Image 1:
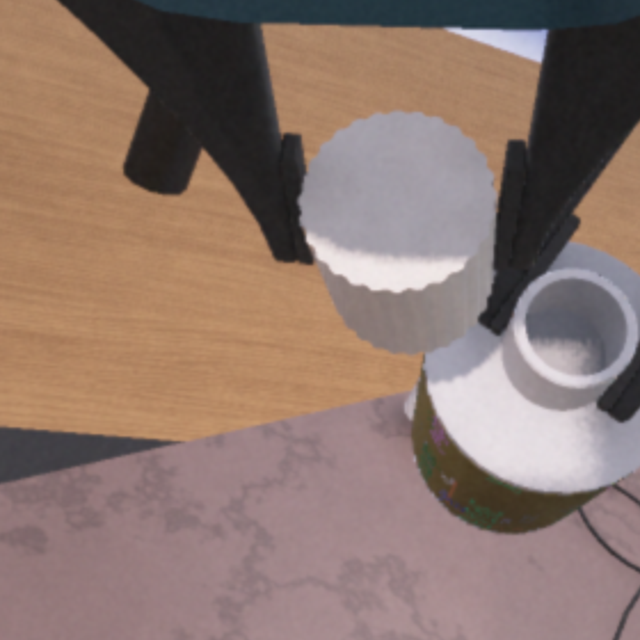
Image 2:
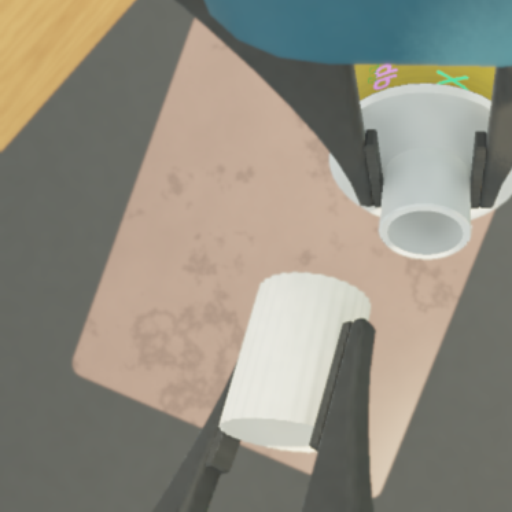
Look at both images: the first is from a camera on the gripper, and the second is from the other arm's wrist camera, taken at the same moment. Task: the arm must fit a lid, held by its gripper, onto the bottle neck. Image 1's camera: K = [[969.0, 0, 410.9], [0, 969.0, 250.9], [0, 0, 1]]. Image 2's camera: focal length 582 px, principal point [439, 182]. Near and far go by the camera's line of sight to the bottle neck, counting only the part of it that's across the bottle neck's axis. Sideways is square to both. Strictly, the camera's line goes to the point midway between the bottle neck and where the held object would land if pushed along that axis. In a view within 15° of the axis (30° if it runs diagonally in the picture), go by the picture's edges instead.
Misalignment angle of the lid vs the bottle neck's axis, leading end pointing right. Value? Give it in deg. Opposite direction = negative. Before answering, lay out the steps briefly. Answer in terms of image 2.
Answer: Leading end at [315, 299]
30 mm back along its center line: [285, 431]
If it were straight, that would be at [293, 429]
The difference has a component of 8.6 px left
At about 4.93 px/mm, that's 8.6 / 4.93 = 1.7 mm
Its back end leans asin(1.7 / 30) = 3° that way, so its leading end points right
Final answer: 3

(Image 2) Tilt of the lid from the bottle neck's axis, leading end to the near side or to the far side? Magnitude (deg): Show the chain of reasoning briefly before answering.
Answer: If it were straight, the lid would be seen about 61° from end-on
It's seen about 66° from end-on
Its back end leans 66 - 61 = 5° to the far side, so its leading end points to the near side
Final answer: Near side, 5°

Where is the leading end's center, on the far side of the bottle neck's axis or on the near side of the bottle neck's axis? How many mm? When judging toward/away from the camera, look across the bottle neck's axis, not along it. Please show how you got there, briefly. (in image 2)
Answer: Image 2: leading end at [315, 299], bottle neck at [425, 233]
Image 1: leading end at [411, 276], bottle neck at [576, 326]
Let g be the gap along the axis, d the offset away from image 2's camera, and s the offset to the right in image 2
s ≈ -24.0 mm
In image 2 it looks 16.3 mm out along the axis: 0.81 g + 0.58 d + 0.06 s = 16.3
In image 1 it looks -7.4 mm out along the axis: 0.36 g - 0.92 d - 0.17 s = -7.4
Solving: g = 10.1 mm, d = 16.4 mm
Final answer: Far side, 16.4 mm
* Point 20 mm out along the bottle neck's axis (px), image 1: [601, 286]
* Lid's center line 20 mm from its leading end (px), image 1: [402, 229]
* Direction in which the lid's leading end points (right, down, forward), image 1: [0.06, 0.36, 0.93]
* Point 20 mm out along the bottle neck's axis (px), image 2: [422, 311]
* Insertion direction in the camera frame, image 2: [0.01, -0.76, 0.65]
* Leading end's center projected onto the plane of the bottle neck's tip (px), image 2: [321, 263]
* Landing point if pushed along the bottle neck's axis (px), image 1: [409, 297]
